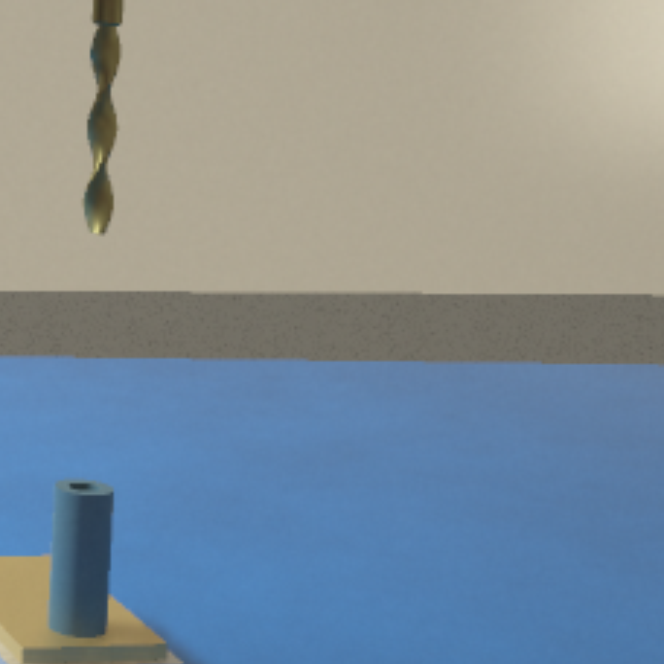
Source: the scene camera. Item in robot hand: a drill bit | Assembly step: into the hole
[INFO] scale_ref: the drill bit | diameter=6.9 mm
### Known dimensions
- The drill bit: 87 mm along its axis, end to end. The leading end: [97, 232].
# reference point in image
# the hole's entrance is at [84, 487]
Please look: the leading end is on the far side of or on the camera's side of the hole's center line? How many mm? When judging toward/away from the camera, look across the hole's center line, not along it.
Hard to tell from this view: probably between 7 mm to the camera's side and 4 mm to the far side. A closer look or another angle would help.
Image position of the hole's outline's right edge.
[100, 488]
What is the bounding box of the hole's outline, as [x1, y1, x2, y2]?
[68, 482, 100, 491]
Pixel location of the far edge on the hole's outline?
[84, 483]
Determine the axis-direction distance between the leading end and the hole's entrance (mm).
59
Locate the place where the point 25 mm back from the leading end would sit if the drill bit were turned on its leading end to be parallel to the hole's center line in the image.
[102, 124]
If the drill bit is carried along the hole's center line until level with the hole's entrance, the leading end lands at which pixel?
[84, 487]
